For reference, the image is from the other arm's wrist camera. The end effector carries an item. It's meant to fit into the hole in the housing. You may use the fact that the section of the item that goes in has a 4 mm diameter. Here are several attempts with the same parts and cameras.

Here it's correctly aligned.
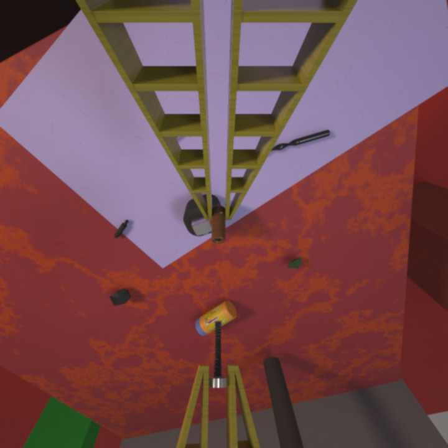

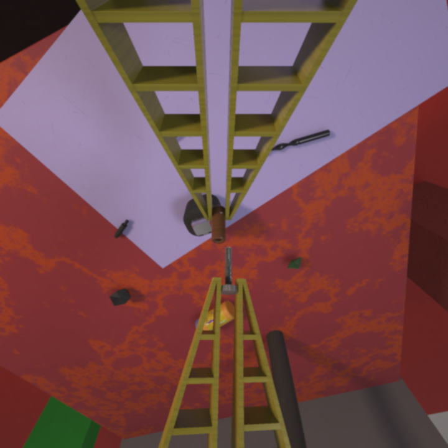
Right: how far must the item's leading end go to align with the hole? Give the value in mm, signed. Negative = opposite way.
-6.0

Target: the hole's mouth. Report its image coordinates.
(218, 240)

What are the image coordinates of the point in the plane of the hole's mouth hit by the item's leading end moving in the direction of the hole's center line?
(228, 241)

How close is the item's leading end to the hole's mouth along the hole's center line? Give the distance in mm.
4.7 mm

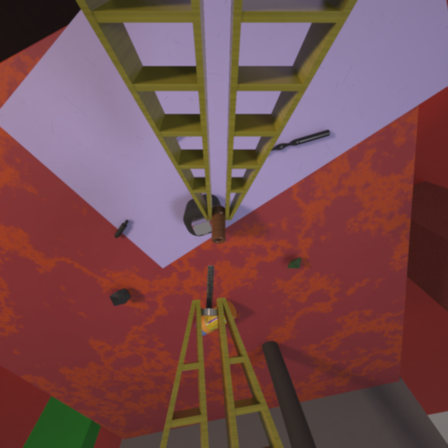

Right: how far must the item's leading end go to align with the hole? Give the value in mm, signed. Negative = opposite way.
4.2

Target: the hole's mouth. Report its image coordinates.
(218, 240)

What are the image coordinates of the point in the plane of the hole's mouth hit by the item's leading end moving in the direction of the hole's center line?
(211, 241)

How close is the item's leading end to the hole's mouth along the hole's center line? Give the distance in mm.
15.5 mm

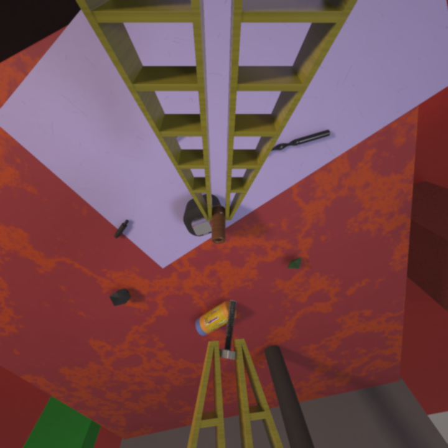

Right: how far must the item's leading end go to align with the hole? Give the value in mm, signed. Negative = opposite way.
-8.0

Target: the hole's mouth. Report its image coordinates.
(218, 240)

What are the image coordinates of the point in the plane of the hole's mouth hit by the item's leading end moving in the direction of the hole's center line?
(231, 242)

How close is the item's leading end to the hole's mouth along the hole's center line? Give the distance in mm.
34.3 mm

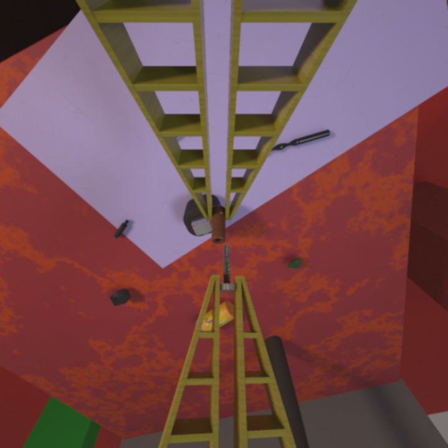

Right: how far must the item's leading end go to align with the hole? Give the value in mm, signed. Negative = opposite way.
-4.8

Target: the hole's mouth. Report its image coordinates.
(218, 240)

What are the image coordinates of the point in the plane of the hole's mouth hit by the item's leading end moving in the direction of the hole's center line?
(226, 239)

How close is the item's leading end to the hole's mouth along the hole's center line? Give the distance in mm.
3.9 mm

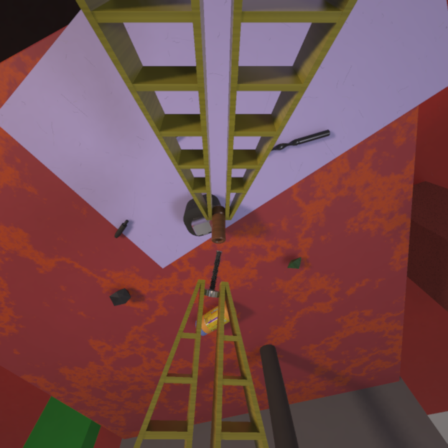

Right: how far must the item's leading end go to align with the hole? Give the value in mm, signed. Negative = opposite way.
-0.4

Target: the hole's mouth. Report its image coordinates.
(218, 240)

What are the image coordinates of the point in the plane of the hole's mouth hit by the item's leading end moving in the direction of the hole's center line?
(219, 242)

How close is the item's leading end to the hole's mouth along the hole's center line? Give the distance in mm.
5.8 mm

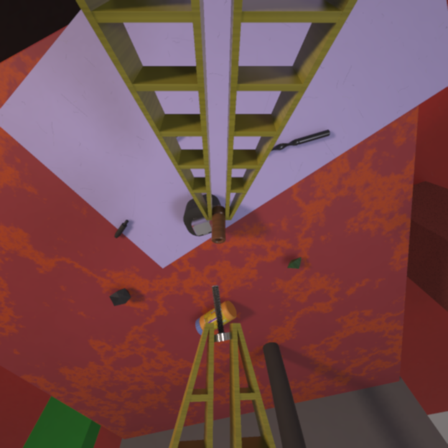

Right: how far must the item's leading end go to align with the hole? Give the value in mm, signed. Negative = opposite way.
1.8

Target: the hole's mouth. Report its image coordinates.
(218, 240)

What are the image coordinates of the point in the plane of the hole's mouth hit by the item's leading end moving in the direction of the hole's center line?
(215, 240)

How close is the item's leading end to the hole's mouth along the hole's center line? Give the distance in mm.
27.1 mm

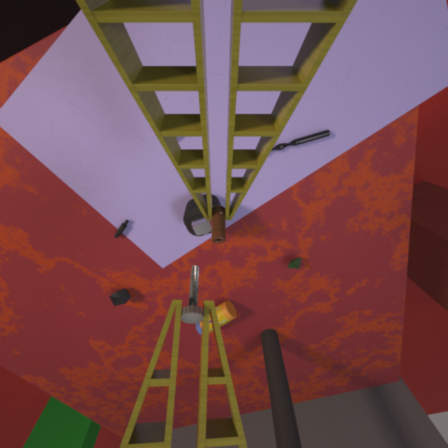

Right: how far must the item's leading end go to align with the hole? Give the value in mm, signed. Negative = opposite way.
12.3

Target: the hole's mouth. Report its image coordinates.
(218, 240)

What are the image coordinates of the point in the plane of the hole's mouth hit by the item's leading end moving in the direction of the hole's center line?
(197, 230)

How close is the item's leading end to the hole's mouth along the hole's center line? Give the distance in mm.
20.9 mm
